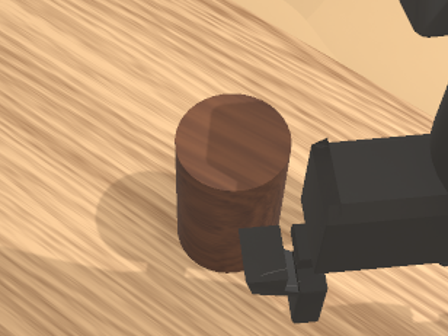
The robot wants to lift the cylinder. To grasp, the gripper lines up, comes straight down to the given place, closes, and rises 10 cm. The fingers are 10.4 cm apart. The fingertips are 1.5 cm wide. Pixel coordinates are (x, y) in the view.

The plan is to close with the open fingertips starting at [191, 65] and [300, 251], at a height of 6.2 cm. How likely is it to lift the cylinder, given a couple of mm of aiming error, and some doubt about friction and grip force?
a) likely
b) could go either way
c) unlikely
a
